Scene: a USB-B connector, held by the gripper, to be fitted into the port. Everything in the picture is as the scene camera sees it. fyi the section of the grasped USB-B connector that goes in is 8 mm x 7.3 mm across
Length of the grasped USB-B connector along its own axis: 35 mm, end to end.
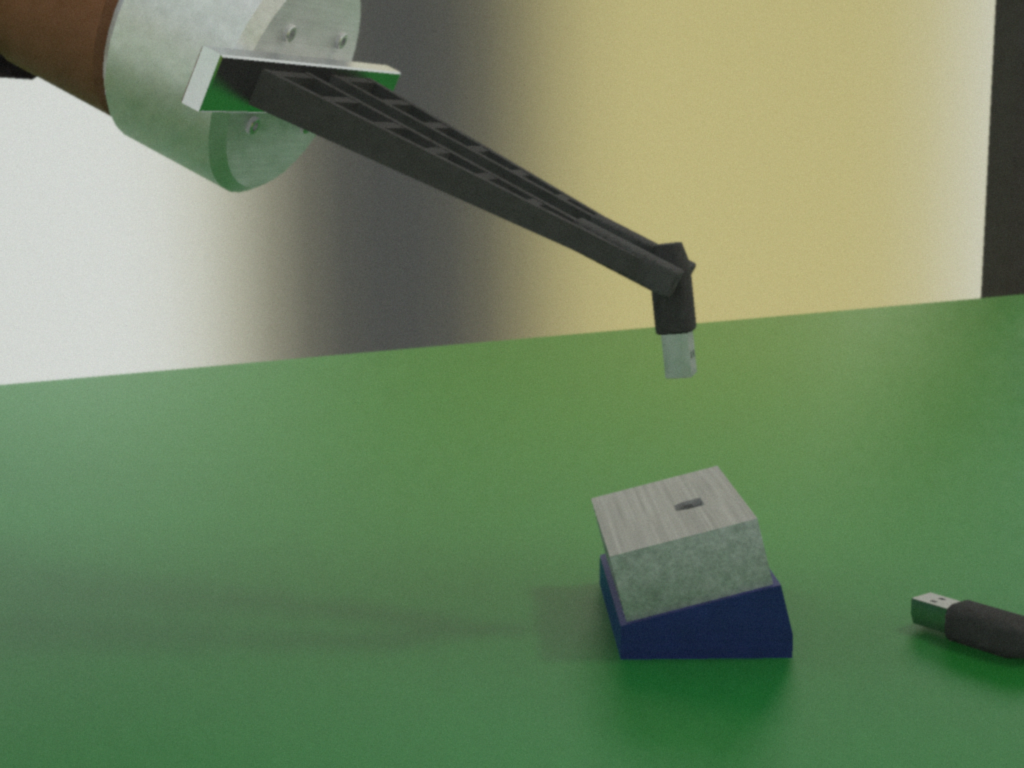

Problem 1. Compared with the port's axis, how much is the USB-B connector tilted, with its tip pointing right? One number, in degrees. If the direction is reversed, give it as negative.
-8
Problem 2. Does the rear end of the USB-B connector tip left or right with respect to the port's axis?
Right
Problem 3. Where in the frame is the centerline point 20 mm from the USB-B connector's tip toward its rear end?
(673, 301)
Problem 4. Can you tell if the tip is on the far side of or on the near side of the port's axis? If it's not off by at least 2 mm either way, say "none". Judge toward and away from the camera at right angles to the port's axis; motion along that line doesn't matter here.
none
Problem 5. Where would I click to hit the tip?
(680, 376)
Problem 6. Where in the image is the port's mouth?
(688, 504)
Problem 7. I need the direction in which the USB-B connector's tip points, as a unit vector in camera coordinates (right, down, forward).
[0.12, 0.98, 0.14]
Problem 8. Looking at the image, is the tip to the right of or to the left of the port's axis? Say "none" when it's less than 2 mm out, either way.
Right
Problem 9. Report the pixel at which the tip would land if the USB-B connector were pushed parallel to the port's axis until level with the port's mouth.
(711, 498)
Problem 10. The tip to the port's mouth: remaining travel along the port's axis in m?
0.0348 m
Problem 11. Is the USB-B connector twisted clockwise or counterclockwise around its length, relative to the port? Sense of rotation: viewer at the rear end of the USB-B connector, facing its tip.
Clockwise
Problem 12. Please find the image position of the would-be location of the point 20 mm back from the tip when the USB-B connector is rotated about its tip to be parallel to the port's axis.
(663, 303)
